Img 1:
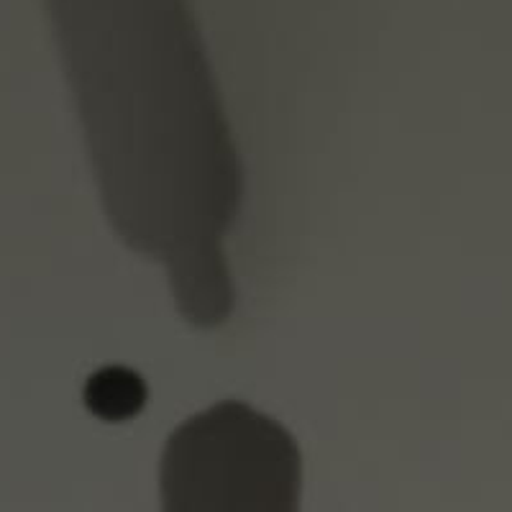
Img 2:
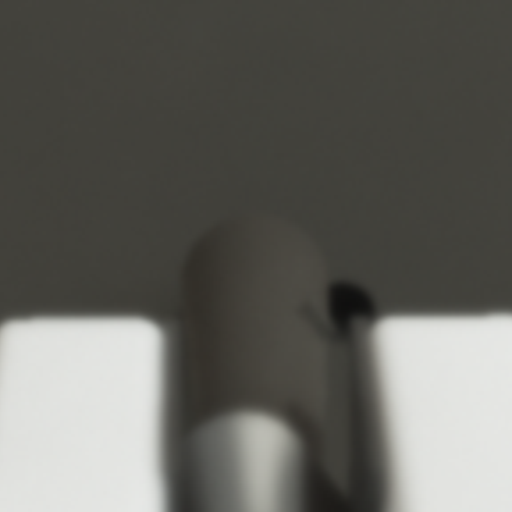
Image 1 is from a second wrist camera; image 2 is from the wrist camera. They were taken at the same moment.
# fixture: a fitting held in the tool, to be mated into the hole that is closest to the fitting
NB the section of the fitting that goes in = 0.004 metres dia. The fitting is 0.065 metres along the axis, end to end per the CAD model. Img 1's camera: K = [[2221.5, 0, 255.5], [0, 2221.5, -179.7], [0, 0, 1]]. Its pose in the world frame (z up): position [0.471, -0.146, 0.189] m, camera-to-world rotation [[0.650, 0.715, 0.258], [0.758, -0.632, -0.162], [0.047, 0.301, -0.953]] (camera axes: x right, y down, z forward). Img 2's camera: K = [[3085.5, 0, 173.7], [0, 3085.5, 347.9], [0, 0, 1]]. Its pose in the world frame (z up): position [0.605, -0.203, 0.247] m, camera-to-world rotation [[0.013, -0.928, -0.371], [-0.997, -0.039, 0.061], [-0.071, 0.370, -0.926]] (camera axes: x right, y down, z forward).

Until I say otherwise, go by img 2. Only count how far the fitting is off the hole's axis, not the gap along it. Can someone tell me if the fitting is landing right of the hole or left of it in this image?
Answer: It's landing left of it.
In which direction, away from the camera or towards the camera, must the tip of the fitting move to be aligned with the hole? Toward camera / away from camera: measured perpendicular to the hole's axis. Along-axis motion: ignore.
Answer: away
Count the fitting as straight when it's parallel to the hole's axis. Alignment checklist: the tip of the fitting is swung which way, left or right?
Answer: left
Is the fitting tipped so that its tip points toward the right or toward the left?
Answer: Its tip points toward the left.
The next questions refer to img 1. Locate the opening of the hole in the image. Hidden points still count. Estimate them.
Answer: (115, 393)
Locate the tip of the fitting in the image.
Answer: (231, 423)
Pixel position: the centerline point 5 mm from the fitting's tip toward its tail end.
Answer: (230, 470)
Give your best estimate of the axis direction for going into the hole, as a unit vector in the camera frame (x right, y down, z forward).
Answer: [-0.05, -0.30, 0.95]
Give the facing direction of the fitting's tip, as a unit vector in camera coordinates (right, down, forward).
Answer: [0.00, -0.34, 0.94]
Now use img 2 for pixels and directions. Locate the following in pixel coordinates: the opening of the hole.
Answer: (342, 312)
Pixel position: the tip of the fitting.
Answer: (252, 258)
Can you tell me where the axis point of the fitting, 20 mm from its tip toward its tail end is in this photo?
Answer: (259, 374)
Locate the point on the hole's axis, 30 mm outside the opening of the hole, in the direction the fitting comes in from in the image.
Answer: (331, 501)
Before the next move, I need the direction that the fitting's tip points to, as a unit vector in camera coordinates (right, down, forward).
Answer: [0.01, -0.37, 0.93]
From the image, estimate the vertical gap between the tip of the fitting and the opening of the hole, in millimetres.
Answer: 3.9 mm
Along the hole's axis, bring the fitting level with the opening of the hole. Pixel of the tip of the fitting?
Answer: (255, 237)
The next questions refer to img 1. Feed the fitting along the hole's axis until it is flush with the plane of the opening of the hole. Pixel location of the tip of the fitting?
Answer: (229, 390)
